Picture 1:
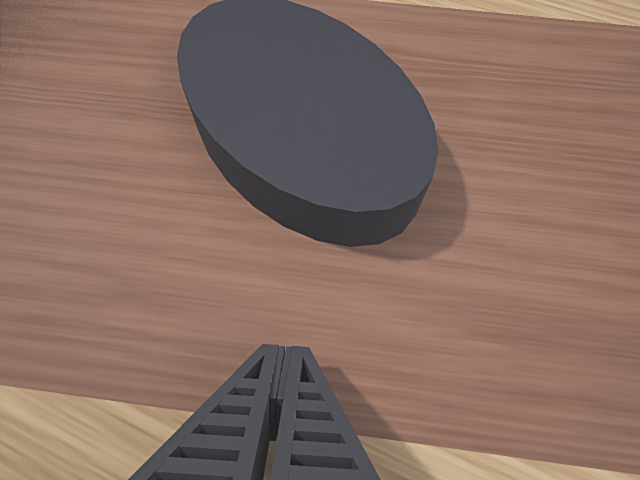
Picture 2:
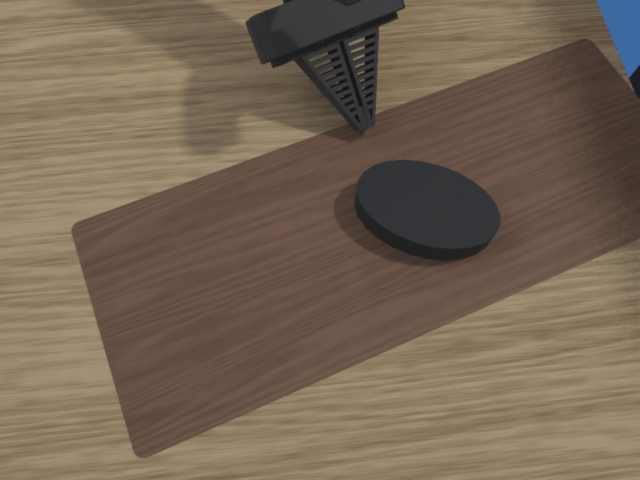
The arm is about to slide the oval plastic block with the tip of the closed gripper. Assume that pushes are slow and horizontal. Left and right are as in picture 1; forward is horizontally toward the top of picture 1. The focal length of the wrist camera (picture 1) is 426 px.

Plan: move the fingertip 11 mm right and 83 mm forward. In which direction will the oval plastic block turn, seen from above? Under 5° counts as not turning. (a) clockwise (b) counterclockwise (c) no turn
b
